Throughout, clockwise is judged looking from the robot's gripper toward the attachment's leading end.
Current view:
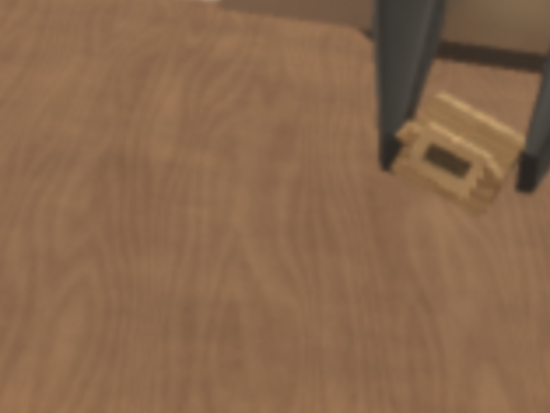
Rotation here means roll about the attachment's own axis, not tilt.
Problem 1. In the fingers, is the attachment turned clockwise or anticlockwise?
anticlockwise
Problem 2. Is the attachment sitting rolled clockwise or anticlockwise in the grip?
anticlockwise
